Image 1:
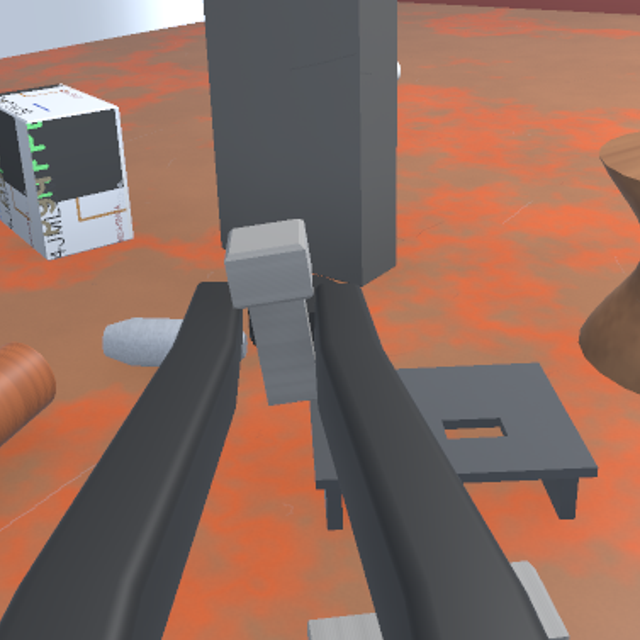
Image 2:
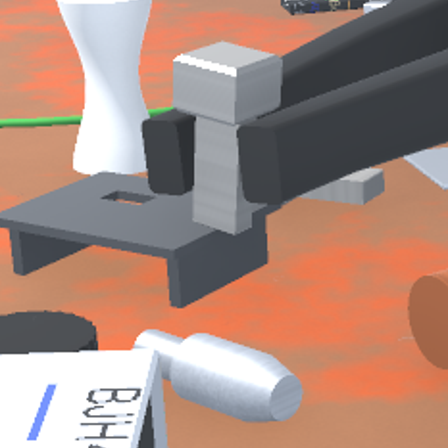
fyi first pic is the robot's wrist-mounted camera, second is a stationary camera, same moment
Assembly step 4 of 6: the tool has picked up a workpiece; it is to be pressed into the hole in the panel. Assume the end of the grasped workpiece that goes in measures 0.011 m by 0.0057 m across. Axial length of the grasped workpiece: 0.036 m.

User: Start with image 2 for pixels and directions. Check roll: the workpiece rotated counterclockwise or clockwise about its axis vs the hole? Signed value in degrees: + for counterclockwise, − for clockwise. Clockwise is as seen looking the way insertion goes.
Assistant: -0.9
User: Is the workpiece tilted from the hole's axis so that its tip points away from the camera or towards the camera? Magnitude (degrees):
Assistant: 4.6° away
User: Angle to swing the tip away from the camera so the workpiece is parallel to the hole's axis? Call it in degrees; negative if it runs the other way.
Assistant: -4.6
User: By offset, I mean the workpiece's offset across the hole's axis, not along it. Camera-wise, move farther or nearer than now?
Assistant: Farther
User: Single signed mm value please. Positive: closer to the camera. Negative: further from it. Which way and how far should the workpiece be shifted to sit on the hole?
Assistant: -31
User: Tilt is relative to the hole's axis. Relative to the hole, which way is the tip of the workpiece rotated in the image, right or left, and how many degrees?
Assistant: Left, 5.4 degrees
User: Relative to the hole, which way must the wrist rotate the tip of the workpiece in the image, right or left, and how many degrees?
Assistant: Right, 5.4 degrees
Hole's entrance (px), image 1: [474, 428]
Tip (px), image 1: [294, 395]
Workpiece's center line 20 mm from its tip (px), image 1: [278, 310]
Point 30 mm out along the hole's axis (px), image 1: [480, 290]
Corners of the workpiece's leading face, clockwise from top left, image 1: [269, 392], [320, 384], [321, 399], [268, 406]
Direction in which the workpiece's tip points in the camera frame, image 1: [0.16, 0.91, 0.37]
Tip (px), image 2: [221, 225]
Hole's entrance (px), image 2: [128, 197]
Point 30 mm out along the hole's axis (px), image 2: [116, 65]
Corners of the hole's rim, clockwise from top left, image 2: [99, 198], [117, 190], [157, 197], [139, 204]
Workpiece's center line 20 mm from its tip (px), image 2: [225, 133]
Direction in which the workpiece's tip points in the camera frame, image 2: [-0.05, 0.89, 0.46]
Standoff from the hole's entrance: 2 mm
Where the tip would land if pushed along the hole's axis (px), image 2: [222, 234]
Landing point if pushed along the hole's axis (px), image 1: [295, 404]
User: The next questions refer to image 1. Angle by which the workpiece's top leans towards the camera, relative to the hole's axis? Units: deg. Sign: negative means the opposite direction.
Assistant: 0.7
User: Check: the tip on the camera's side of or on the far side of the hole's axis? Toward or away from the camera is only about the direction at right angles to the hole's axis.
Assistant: Far side
